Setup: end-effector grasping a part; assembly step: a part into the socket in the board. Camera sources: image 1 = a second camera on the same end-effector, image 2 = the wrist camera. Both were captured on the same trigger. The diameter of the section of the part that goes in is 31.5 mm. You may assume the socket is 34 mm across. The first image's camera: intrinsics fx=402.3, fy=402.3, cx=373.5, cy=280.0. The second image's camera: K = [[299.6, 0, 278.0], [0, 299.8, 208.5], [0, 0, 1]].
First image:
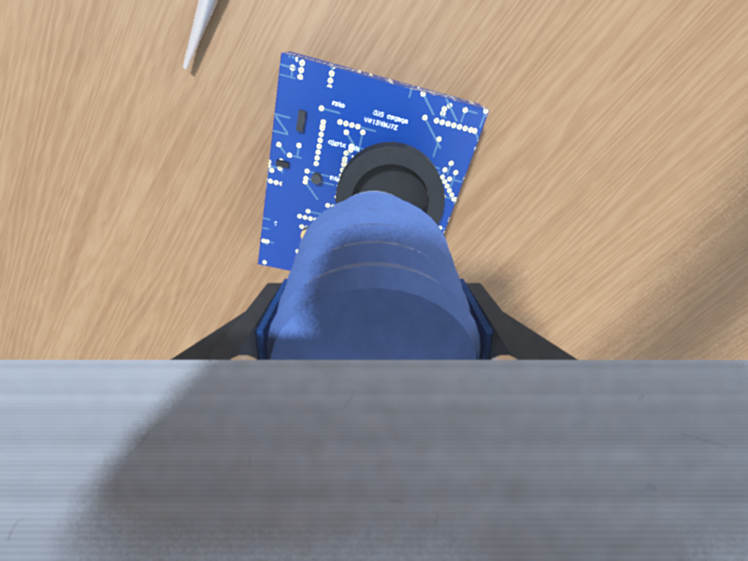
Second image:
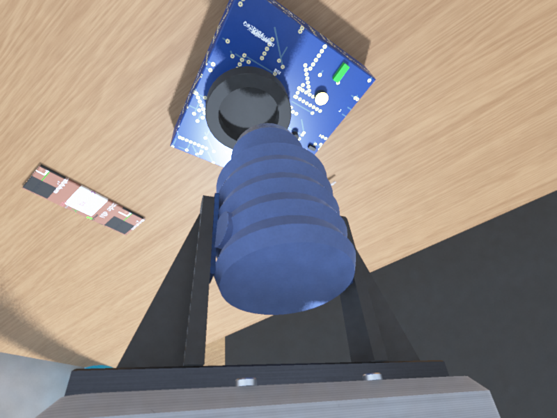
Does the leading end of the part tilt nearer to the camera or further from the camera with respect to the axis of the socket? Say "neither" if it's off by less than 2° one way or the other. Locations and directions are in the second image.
neither
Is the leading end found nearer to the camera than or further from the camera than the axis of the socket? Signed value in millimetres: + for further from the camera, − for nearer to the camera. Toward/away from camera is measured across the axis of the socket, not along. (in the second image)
2.9
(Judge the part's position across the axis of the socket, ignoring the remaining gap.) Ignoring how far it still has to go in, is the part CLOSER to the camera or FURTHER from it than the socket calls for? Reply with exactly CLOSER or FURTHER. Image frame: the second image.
FURTHER
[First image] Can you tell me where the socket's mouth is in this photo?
[390, 203]
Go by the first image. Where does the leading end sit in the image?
[373, 230]
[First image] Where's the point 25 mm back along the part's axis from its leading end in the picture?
[373, 261]
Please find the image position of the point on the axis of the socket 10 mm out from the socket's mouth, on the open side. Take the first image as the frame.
[390, 211]
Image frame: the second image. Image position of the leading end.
[266, 150]
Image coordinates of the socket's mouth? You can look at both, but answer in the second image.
[249, 117]
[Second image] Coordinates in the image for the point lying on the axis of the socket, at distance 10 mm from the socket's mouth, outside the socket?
[250, 126]
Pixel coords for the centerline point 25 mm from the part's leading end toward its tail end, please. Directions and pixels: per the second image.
[271, 182]
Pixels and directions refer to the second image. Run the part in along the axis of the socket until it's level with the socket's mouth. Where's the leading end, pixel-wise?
[261, 120]
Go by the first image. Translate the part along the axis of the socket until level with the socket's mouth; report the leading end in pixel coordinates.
[373, 202]
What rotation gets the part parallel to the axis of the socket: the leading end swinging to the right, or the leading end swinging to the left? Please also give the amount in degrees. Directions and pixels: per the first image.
0°
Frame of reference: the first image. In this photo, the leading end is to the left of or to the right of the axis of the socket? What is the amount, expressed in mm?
left, 7.1 mm
